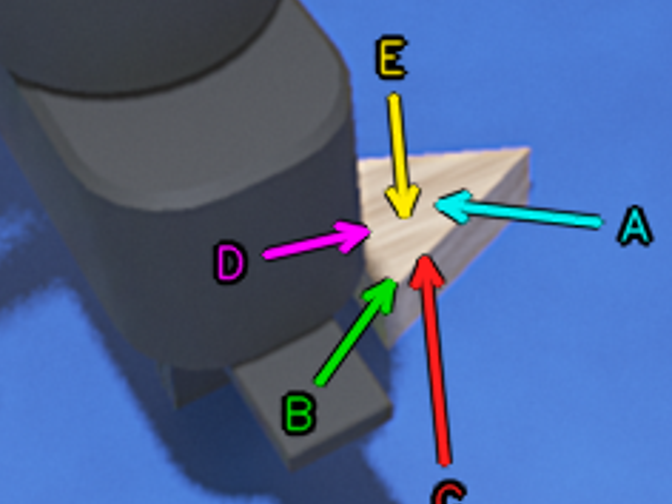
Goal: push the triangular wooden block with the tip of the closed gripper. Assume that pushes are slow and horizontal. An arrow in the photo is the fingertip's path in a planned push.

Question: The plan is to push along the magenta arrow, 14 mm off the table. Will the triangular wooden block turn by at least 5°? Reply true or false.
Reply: false
